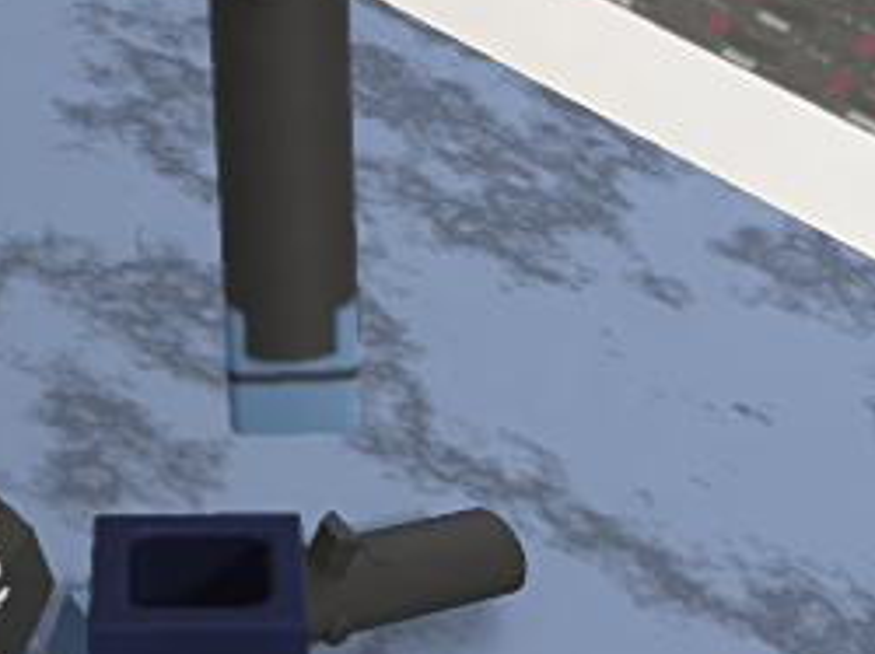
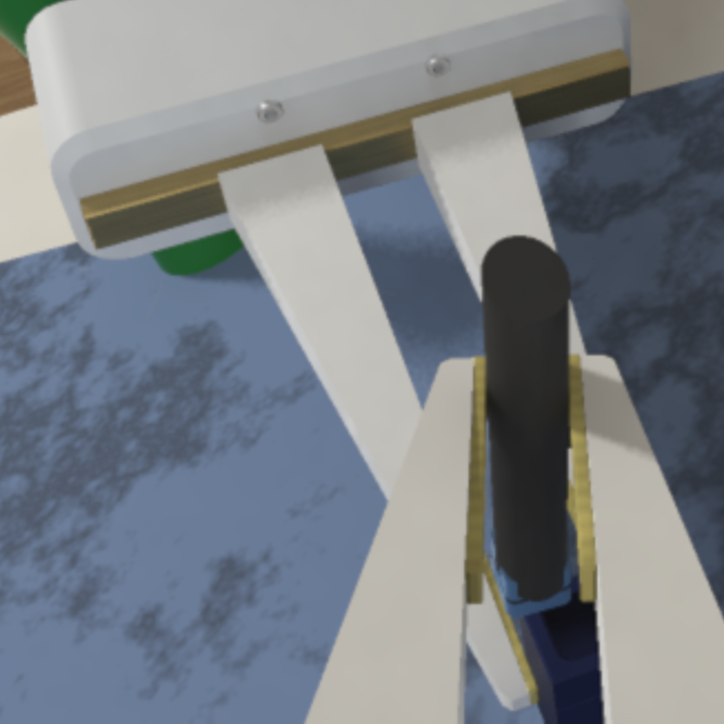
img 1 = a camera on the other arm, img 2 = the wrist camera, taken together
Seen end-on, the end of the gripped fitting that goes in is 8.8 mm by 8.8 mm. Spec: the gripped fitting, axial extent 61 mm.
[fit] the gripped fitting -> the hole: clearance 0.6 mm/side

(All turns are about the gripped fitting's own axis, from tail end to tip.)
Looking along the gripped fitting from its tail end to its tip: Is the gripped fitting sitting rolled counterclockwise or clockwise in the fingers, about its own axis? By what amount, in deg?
15.8° counterclockwise

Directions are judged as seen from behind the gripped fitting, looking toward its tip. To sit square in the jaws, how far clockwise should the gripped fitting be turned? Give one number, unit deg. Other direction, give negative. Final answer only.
+15.8

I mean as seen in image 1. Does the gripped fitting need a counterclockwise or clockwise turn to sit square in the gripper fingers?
clockwise
